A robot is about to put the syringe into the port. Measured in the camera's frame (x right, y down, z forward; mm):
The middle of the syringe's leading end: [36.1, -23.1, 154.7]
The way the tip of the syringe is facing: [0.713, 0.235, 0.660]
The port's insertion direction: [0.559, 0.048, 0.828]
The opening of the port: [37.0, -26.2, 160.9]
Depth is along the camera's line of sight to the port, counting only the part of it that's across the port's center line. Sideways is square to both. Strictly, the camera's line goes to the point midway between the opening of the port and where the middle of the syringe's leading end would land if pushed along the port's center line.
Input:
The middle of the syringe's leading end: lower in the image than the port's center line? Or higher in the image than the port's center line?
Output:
Lower
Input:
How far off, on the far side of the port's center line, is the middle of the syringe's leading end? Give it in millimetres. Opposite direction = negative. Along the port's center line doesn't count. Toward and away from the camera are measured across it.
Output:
-4
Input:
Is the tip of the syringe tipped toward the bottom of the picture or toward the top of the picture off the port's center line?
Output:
Down
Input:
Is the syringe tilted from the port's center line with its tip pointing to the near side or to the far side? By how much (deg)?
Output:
Near side, 17°
